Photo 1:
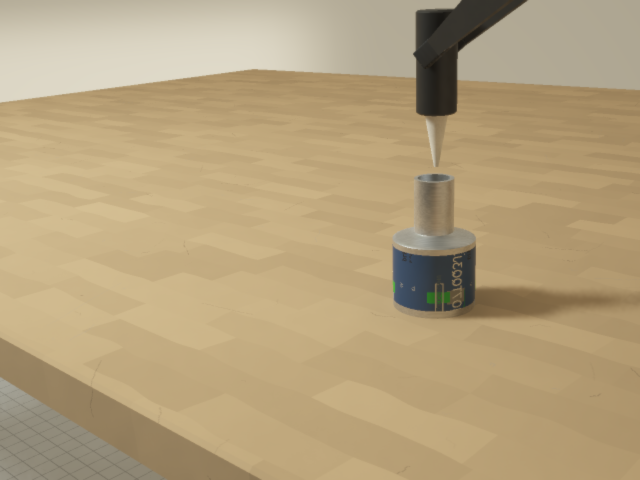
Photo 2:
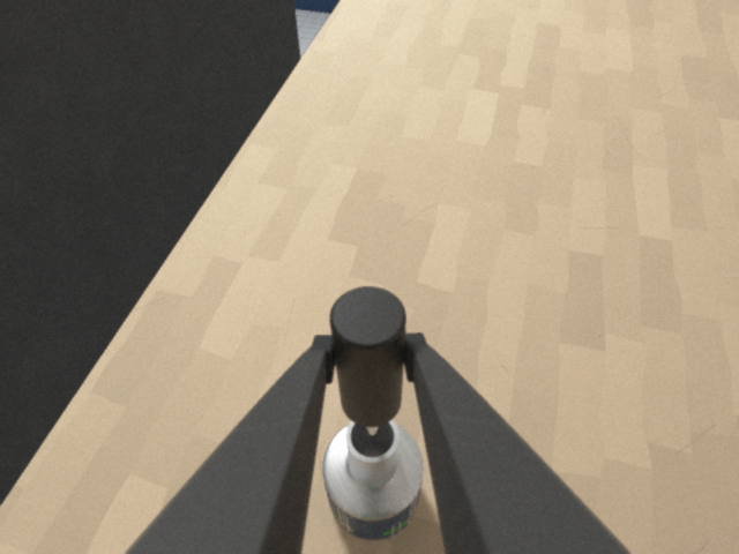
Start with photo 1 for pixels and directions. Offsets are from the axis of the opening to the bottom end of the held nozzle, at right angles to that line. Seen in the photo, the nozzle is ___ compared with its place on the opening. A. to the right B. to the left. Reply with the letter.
A
